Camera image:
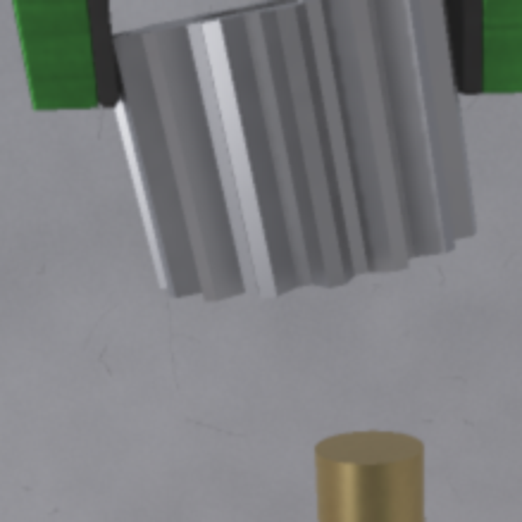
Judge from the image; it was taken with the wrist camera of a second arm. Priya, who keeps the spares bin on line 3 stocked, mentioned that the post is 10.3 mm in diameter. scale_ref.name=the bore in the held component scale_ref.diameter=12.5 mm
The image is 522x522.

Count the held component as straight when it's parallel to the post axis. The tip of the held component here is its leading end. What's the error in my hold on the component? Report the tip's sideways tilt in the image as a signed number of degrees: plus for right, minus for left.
9°
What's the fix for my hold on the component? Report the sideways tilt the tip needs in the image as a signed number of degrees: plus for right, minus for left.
-9°
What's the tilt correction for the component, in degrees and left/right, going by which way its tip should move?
9° left
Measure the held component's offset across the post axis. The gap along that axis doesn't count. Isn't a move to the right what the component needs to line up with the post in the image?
Yes
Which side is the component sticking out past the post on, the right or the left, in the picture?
left
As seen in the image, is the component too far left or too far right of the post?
Too far left
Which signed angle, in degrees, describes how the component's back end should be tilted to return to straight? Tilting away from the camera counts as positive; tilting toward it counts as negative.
+2°
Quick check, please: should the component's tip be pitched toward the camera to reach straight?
Yes
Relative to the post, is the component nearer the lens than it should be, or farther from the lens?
Nearer
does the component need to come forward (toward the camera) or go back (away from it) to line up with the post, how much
back, 3 mm
